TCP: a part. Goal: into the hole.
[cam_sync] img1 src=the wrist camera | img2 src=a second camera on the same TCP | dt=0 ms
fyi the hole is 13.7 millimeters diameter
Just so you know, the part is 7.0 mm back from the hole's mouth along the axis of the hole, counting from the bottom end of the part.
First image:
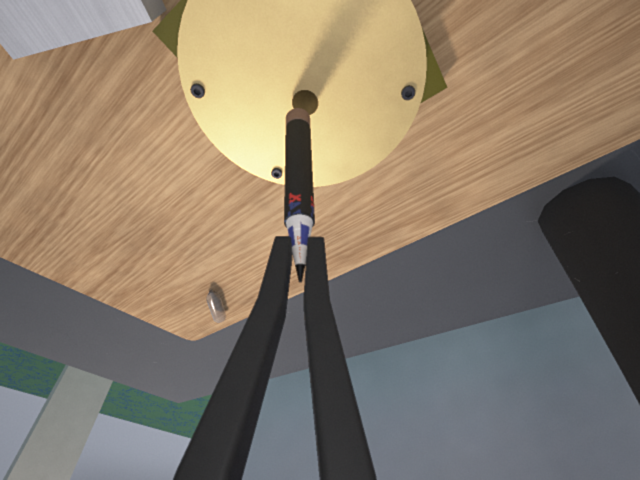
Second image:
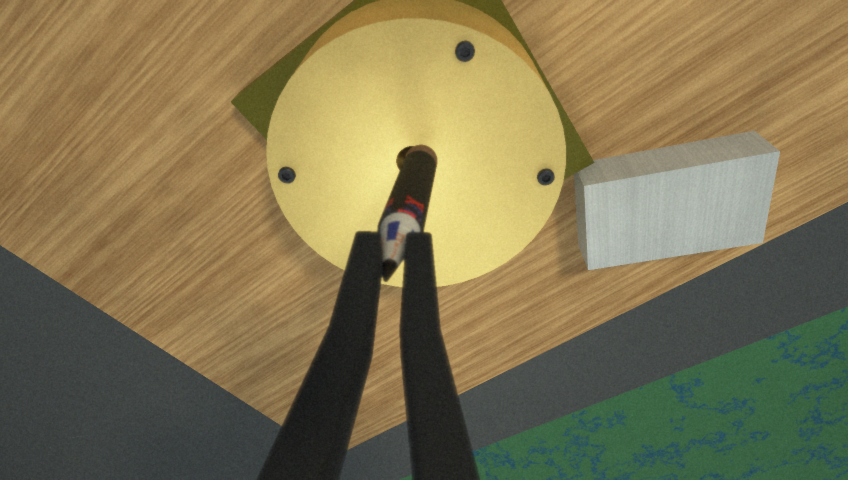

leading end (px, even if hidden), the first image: (297, 117)
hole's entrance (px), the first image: (305, 103)
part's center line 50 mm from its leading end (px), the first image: (299, 192)
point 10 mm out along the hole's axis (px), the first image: (304, 112)
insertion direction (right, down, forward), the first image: [0.03, -0.73, 0.68]
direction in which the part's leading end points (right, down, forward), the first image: [-0.05, -0.84, 0.55]
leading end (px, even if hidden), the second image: (421, 159)
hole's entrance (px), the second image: (413, 161)
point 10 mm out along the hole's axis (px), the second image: (412, 173)
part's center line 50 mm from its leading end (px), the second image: (406, 208)
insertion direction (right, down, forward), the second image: [0.01, -0.57, 0.82]
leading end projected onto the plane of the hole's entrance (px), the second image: (421, 151)
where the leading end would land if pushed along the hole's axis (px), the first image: (298, 111)
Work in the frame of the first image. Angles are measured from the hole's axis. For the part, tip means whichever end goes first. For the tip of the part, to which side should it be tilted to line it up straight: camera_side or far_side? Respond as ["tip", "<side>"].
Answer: ["tip", "far_side"]
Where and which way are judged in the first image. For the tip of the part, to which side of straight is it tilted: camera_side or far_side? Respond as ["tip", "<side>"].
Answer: ["tip", "camera_side"]
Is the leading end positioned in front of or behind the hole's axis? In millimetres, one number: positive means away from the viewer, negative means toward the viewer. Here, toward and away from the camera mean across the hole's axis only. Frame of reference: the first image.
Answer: 4.8
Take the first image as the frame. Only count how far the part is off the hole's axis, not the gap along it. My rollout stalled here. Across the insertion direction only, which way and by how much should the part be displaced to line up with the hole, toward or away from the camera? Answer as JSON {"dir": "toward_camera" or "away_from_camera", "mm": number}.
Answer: {"dir": "toward_camera", "mm": 4.8}
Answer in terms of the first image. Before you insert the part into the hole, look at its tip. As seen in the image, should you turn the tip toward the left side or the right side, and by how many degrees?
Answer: The right side, 5.6 degrees
